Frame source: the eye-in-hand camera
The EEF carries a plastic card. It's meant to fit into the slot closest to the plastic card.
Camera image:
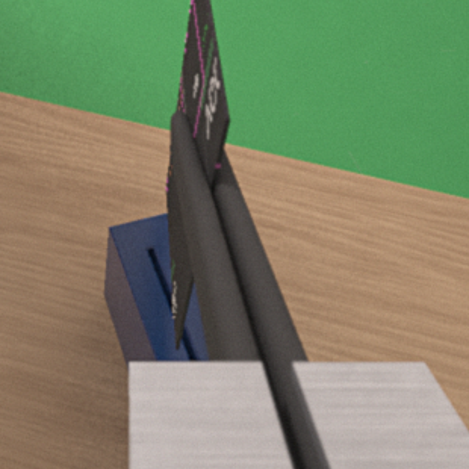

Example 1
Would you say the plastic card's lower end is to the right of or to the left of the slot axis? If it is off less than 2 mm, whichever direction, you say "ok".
left
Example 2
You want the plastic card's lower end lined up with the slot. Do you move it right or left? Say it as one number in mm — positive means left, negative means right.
-8
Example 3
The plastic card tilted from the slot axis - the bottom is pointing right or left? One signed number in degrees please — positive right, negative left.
2
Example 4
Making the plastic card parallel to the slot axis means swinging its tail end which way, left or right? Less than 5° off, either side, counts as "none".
none
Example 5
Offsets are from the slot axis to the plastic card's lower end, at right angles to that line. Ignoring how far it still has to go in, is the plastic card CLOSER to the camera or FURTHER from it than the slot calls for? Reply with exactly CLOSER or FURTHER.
FURTHER
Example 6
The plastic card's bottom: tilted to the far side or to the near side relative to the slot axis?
near side
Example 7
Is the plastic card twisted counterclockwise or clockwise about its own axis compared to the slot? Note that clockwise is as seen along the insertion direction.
clockwise
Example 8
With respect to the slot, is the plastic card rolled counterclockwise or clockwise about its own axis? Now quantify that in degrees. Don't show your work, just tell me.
clockwise, 18°
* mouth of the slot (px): (182, 330)
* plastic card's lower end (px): (171, 260)
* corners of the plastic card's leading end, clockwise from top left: (165, 190), (168, 191), (178, 345), (175, 345)
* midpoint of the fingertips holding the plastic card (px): (190, 133)
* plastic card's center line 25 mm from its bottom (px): (180, 209)
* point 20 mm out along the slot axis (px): (192, 297)
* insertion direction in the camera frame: [-0.05, 0.66, 0.75]
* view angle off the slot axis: 25°
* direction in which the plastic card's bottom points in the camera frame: [-0.03, 0.69, 0.72]
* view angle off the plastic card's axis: 33°
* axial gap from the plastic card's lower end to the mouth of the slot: 8 mm
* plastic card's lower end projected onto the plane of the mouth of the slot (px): (168, 273)
